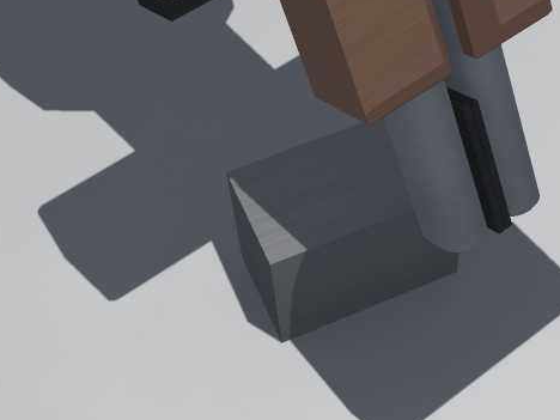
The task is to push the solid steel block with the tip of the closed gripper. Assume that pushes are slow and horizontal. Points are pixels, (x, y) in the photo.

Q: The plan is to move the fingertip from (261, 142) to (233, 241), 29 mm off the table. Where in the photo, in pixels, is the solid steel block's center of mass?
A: (347, 224)

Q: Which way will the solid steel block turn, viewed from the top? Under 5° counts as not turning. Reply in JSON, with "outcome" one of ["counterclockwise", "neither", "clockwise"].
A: {"outcome": "counterclockwise"}
